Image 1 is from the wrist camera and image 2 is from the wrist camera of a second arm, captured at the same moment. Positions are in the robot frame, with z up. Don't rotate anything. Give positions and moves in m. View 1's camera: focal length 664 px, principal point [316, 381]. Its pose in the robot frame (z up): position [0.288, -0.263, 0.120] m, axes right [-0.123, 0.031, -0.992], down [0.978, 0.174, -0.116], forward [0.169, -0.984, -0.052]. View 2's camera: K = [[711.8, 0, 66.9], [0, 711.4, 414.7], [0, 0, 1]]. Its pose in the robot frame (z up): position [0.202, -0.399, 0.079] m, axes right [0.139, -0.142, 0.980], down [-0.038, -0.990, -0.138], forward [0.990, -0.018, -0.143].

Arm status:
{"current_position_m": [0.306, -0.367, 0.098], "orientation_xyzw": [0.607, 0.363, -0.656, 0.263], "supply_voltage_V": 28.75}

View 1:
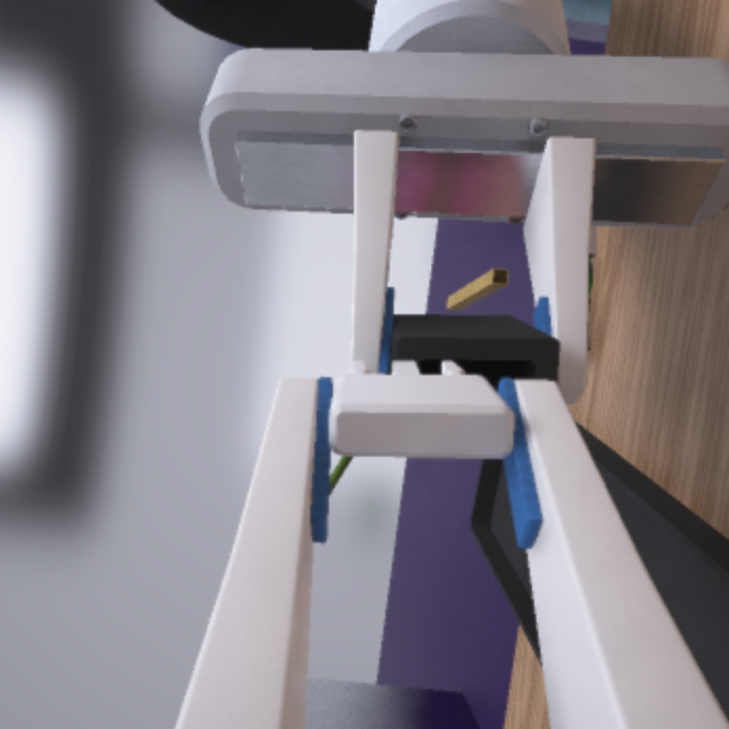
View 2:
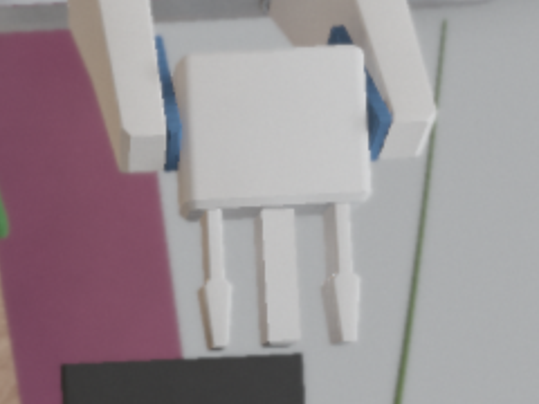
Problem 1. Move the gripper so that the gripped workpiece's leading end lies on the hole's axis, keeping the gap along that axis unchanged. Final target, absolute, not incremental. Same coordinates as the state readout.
[0.305, -0.366, 0.083]
